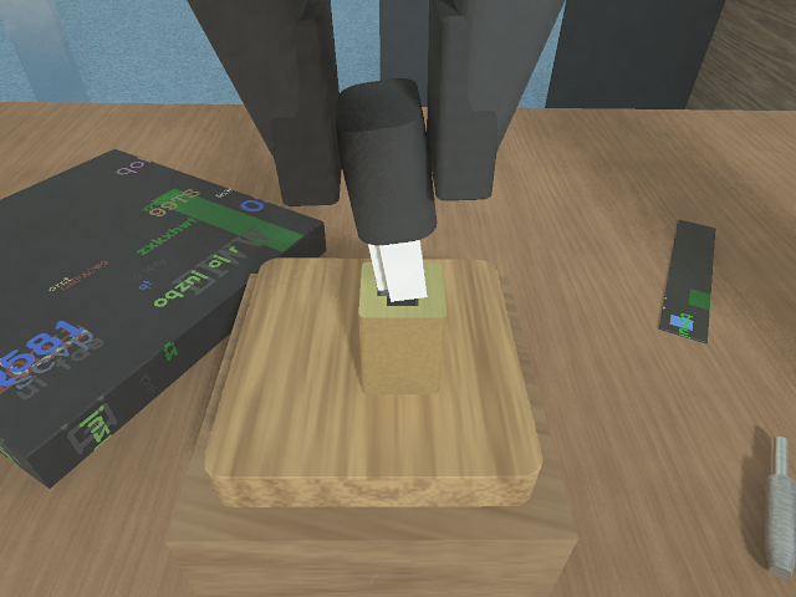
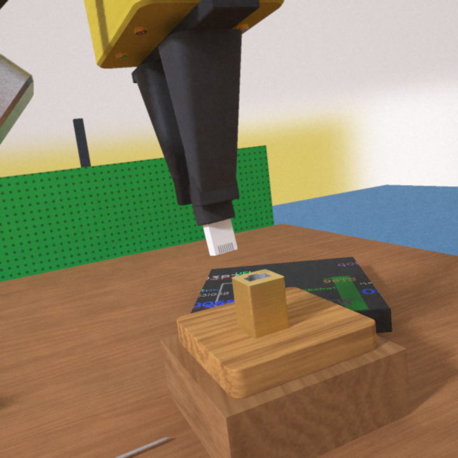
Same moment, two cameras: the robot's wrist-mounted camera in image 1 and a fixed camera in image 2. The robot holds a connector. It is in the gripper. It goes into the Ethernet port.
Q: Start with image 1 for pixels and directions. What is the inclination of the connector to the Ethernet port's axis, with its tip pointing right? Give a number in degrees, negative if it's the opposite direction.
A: 9
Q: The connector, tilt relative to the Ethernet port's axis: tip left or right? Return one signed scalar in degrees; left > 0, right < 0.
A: -9
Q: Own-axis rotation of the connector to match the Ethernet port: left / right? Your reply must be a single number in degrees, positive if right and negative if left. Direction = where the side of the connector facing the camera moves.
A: -1
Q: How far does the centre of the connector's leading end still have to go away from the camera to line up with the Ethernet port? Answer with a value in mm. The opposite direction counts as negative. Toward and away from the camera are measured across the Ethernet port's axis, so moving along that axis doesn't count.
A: 16.1
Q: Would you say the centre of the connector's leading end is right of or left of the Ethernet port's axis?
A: right
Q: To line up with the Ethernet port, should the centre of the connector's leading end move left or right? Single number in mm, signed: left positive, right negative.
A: 1.0
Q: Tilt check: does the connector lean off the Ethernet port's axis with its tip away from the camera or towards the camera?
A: away
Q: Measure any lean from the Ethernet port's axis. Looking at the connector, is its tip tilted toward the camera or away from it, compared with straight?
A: away
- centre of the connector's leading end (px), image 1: (407, 278)
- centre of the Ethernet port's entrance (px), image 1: (402, 288)
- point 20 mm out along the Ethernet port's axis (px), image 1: (404, 213)
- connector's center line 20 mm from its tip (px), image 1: (392, 188)
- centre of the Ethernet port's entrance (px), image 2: (257, 277)
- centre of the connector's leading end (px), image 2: (224, 252)
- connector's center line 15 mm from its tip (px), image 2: (216, 221)
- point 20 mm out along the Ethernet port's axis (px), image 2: (253, 237)
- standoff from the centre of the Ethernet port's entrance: 15.8 mm
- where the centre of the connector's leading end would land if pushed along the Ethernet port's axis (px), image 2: (227, 284)
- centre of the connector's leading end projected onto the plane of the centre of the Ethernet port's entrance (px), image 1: (405, 338)
